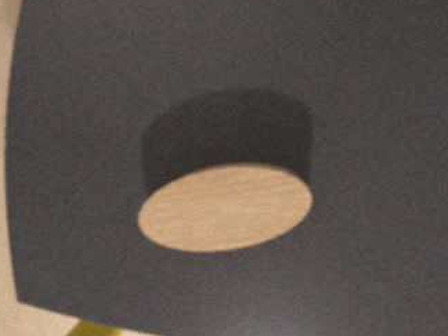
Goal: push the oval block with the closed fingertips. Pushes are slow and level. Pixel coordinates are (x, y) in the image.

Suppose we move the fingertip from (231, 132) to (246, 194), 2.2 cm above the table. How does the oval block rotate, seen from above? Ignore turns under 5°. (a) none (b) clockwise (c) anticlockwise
b

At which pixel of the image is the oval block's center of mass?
(223, 206)

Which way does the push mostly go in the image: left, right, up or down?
down
